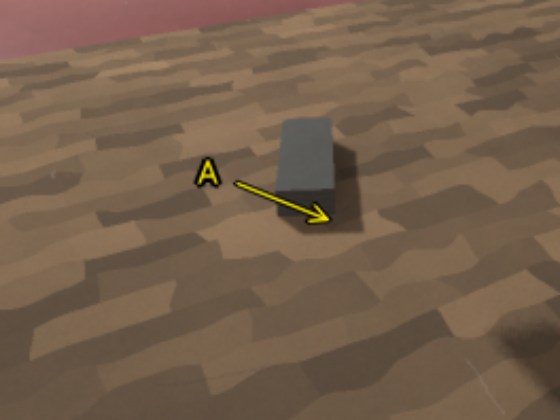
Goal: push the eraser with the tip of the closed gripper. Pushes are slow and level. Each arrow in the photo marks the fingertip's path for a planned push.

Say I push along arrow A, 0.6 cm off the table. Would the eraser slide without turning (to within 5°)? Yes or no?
No
